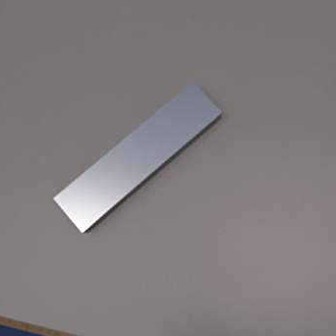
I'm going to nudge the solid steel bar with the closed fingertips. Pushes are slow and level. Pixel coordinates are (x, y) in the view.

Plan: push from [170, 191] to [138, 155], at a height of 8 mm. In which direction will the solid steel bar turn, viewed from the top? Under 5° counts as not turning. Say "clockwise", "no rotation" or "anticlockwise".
no rotation
